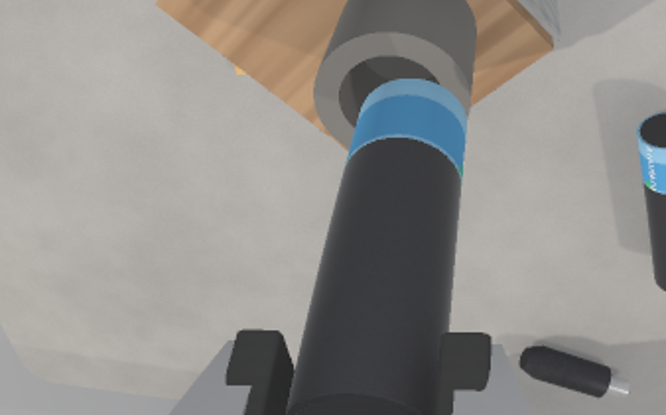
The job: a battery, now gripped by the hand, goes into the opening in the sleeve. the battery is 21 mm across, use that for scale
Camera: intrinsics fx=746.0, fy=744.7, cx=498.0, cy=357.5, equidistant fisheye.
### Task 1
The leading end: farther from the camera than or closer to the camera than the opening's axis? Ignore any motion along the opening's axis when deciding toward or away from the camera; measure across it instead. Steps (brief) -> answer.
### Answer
Leading end at (413, 122), opening at (391, 100)
Gap along the axis ≈ 11.1 mm
Pushed straight in, it lands at (418, 91)
Its miss has a component of 14.0 px closer to the camera
Scale that way ≈ 3.96 px/mm
Offset = 14.0 / 3.96 = 3.5 mm
Answer: Closer
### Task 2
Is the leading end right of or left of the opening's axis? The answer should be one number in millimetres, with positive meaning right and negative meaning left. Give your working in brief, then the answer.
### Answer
Leading end at (413, 122), opening at (391, 100)
Gap along the axis ≈ 11.1 mm
Pushed straight in, it lands at (418, 91)
Its miss has a component of 25.2 px right
Scale that way ≈ 4.83 px/mm
Offset = 25.2 / 4.83 = 5.2 mm
Answer: 5.2
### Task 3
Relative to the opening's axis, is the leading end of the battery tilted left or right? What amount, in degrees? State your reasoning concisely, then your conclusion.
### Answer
Leading end at (413, 122)
50 mm back along its center line: (378, 320)
If it were straight, that would be at (380, 320)
The difference has a component of 1.0 px left
At about 6.76 px/mm, that's 1.0 / 6.76 = 0.1 mm
Its rear end leans asin(0.1 / 50) = 0° that way
Answer: 0°
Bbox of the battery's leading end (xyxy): [360, 77, 467, 163]
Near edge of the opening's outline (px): (400, 56)
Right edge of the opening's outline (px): (443, 110)
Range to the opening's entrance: 15.8 cm
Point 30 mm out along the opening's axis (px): (370, 193)
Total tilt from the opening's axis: 0°
